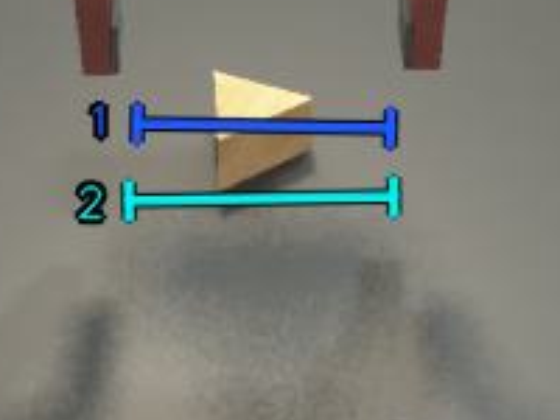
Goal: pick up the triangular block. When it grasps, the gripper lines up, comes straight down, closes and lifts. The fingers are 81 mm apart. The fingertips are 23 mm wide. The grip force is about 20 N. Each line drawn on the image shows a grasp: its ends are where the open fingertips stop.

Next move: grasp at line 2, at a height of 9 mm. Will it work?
No
